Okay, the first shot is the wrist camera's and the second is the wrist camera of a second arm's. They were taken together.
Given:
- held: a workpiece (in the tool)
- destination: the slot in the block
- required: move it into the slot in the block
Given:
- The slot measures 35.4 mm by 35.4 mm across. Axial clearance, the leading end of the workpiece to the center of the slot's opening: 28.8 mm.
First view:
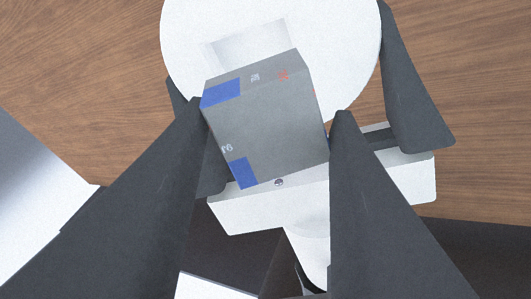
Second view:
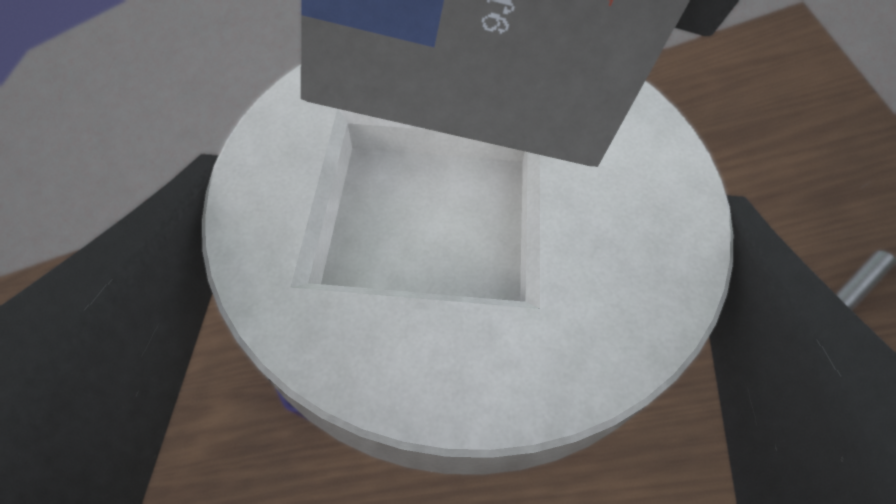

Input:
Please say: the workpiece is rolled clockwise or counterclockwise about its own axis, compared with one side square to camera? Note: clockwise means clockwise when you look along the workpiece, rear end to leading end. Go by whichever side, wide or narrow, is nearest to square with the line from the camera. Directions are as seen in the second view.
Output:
counterclockwise
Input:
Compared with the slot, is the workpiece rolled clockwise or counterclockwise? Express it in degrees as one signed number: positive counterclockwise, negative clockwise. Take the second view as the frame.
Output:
-1
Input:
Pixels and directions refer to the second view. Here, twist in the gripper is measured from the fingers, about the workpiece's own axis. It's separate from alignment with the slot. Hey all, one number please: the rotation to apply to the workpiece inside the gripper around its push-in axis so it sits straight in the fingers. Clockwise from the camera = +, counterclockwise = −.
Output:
23°
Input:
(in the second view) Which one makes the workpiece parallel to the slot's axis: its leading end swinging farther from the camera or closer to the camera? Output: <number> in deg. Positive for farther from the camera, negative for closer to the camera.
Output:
10
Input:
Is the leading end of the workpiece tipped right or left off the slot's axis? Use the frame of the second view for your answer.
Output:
left
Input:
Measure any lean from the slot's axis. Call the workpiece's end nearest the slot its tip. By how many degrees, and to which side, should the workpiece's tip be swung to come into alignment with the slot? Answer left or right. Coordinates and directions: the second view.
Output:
11 degrees, right
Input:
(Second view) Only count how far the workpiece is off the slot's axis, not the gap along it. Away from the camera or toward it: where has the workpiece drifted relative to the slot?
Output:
Away from it
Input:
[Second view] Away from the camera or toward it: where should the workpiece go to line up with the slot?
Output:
Toward it
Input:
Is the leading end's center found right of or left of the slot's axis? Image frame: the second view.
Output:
right
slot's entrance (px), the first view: [257, 69]
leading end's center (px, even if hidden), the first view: [265, 104]
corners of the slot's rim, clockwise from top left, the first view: [203, 46], [283, 19], [306, 90], [236, 110]
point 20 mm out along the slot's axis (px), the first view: [255, 96]
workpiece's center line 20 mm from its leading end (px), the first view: [270, 130]
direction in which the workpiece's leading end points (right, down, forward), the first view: [-0.08, -0.53, 0.85]
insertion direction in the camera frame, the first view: [0.03, -0.71, 0.70]
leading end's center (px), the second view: [462, 61]
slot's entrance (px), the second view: [427, 197]
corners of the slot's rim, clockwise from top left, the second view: [345, 115], [529, 129], [527, 296], [305, 277]
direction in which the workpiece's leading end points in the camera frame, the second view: [-0.21, 0.63, 0.74]
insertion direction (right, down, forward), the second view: [-0.02, 0.51, 0.86]
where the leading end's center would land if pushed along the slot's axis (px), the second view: [455, 194]
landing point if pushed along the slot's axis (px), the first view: [267, 64]
